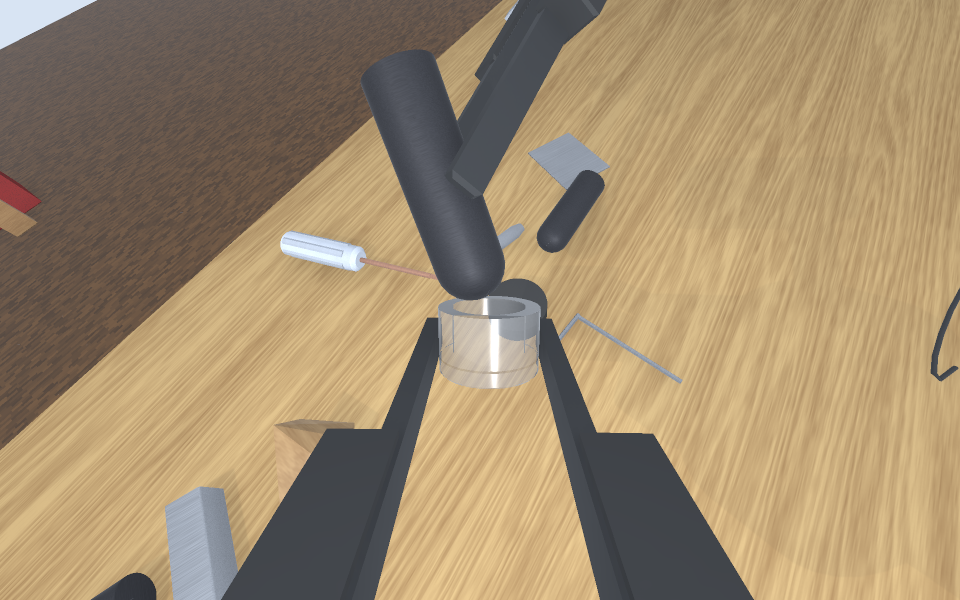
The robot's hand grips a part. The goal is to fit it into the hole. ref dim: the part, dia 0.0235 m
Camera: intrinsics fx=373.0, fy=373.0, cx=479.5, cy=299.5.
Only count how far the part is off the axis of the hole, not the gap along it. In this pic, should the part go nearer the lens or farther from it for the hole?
Farther
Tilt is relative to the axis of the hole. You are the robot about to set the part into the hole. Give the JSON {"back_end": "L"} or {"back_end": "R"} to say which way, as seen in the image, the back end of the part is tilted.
{"back_end": "L"}
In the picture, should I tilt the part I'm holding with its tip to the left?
Yes
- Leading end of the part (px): (481, 297)
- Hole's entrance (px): (489, 305)
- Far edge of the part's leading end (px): (481, 295)
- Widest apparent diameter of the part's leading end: 14 px
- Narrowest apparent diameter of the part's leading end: 3 px
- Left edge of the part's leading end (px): (475, 299)
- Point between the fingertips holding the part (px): (441, 200)
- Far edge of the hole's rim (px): (488, 298)
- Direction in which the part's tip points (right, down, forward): [0.34, 0.92, 0.20]
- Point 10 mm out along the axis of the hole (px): (489, 278)
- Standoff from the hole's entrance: 4.6 mm
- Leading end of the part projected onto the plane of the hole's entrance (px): (481, 310)
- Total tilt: 20.1°
